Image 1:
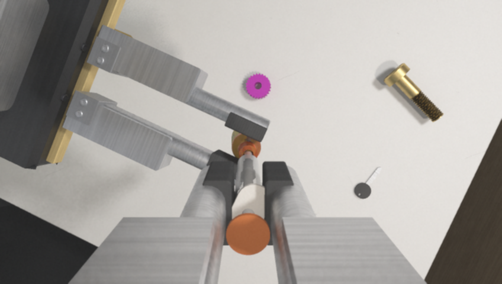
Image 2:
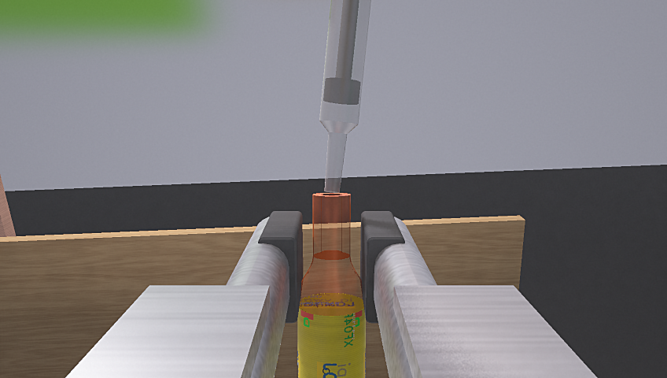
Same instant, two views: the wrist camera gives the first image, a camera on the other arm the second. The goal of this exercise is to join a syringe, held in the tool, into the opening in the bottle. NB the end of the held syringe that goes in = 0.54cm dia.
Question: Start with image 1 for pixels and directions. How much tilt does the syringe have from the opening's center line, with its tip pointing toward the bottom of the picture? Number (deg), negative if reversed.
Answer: -5.1
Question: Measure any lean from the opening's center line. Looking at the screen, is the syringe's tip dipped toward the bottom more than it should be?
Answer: No
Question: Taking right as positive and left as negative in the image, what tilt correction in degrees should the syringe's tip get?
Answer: -2.7°
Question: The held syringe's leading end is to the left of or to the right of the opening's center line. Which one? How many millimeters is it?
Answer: left, 0.1 mm
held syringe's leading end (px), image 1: [248, 154]
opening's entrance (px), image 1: [248, 154]
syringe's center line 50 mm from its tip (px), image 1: [248, 183]
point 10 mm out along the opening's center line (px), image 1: [249, 157]
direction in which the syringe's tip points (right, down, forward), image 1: [-0.01, -0.22, 0.98]
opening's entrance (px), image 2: [331, 194]
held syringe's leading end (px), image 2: [331, 191]
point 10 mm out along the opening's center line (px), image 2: [331, 159]
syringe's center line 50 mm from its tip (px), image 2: [349, 14]
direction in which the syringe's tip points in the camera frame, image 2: [-0.10, 0.99, 0.09]
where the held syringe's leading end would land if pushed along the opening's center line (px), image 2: [331, 194]
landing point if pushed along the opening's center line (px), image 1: [248, 154]
